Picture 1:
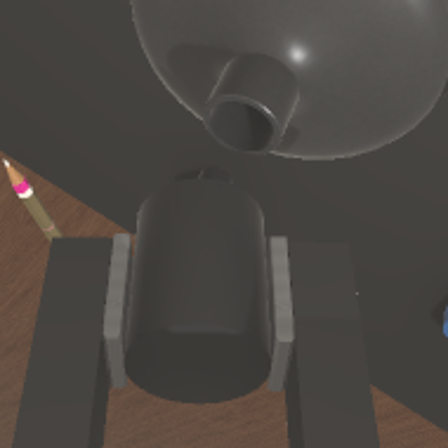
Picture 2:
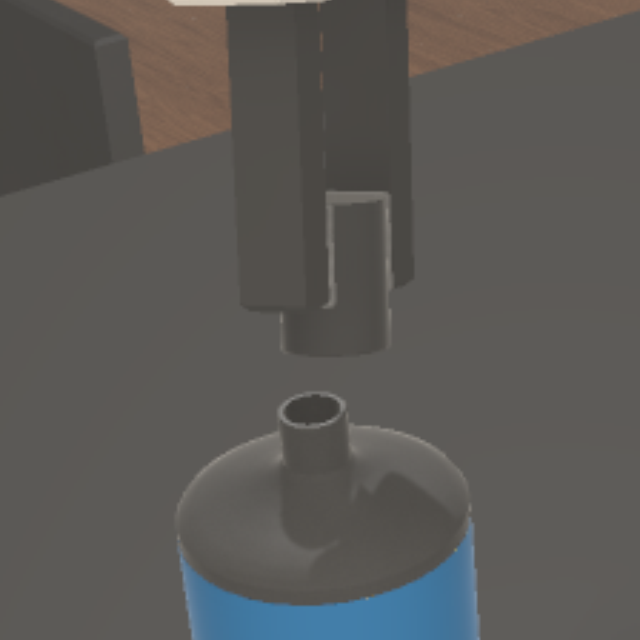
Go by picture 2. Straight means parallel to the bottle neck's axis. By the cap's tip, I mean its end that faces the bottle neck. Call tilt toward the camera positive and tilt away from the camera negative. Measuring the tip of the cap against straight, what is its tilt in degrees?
+21°

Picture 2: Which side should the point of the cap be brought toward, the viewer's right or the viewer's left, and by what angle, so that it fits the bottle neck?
The viewer's right, 4°

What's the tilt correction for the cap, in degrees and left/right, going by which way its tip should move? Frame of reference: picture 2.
4° right

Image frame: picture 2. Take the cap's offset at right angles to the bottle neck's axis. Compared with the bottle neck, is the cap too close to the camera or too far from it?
Too close

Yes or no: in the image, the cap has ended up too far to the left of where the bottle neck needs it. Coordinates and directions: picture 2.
No

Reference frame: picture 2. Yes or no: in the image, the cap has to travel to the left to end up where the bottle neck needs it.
Yes
